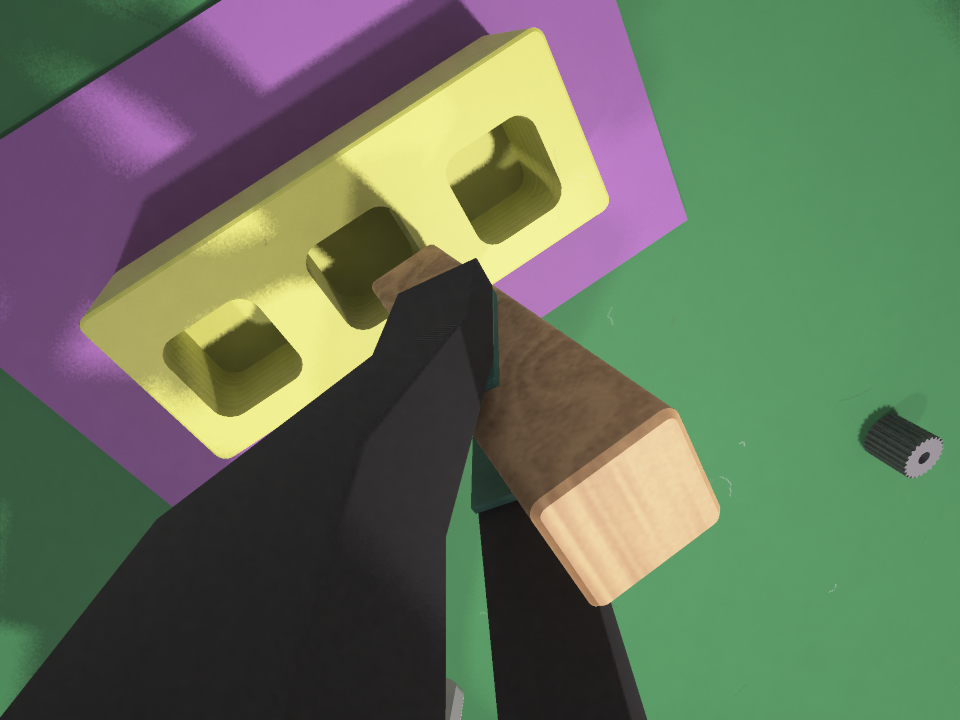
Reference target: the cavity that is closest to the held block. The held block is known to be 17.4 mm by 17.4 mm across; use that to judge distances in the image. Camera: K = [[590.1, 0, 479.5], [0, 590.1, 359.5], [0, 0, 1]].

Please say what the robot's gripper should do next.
Swing the held block's rear end 3.9° toward the bottom of the picture, pivoting on its tip. Shift the held block 9.8 mm to the left and 4.3 mm toward the top of the picture. Then push it straight in.
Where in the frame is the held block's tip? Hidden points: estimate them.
(421, 293)
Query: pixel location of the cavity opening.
(372, 270)
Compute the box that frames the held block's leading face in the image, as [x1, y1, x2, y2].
[373, 245, 465, 339]
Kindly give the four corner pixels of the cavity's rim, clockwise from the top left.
(296, 257), (387, 197), (440, 282), (358, 337)
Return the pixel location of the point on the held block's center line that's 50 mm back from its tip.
(498, 373)
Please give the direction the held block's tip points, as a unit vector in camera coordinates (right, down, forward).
[-0.33, -0.35, 0.88]
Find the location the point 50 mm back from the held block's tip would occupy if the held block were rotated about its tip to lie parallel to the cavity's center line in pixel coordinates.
(493, 393)
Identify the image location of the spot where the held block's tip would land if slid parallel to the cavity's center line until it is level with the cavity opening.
(414, 284)
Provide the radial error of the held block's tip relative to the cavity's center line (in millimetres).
10.7 mm
